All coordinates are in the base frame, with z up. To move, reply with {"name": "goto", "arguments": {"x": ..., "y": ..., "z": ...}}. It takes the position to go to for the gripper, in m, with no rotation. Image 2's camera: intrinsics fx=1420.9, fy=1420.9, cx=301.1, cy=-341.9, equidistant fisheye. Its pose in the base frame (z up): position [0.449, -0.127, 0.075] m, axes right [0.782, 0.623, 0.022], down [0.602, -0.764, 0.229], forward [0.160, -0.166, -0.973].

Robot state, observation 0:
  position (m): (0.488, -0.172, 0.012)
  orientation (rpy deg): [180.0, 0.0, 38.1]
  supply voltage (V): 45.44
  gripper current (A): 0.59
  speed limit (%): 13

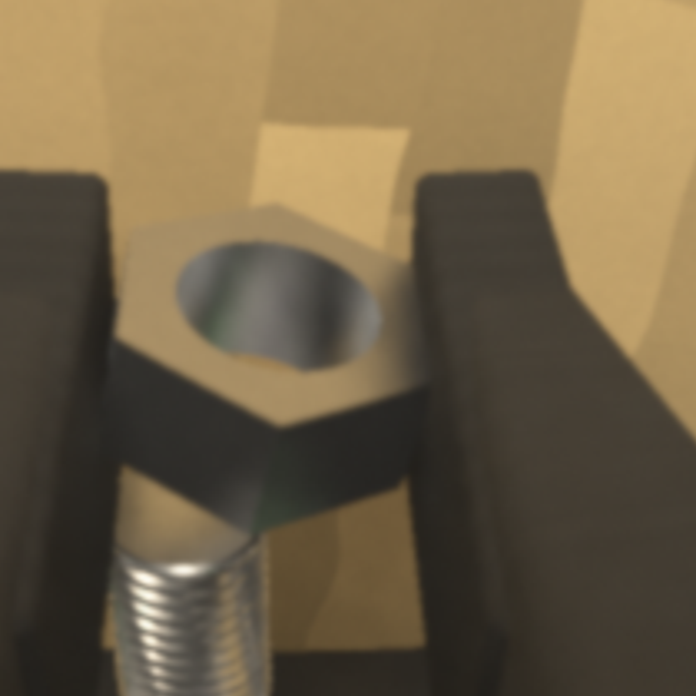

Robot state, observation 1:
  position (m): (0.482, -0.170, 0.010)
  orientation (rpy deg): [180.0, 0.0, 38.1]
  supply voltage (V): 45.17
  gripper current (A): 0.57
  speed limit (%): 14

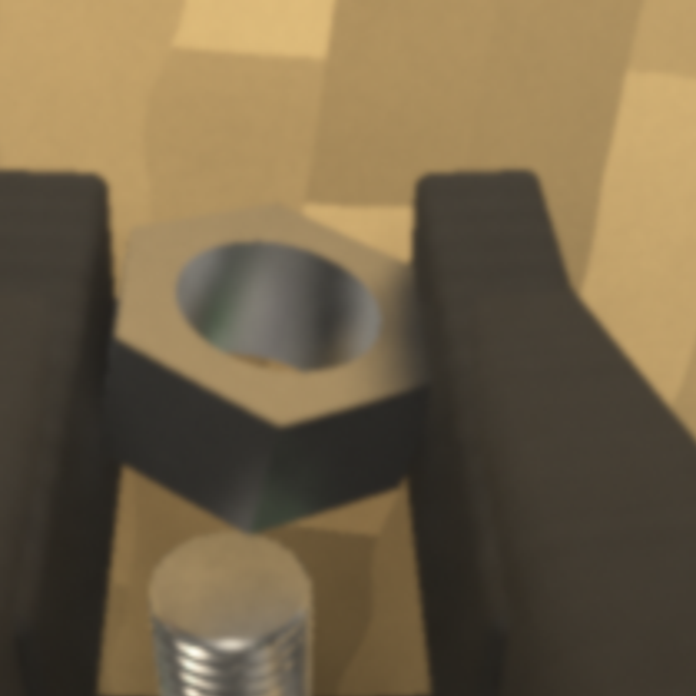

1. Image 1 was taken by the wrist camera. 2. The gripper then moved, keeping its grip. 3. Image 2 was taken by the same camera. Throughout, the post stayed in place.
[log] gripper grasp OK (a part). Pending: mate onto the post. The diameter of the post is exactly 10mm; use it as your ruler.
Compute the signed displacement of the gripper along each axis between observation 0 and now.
(-0.006, 0.002, -0.002)
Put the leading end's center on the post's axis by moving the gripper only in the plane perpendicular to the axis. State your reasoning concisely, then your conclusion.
Now at (0.482, -0.170, 0.010)
Move by (-0.001, -0.001, 0.001)
x: 0.482 - 0.001 = 0.481
y: -0.170 - 0.001 = -0.171
z: 0.010 + 0.001 = 0.011
=> {"name": "goto", "arguments": {"x": 0.481, "y": -0.171, "z": 0.011}}
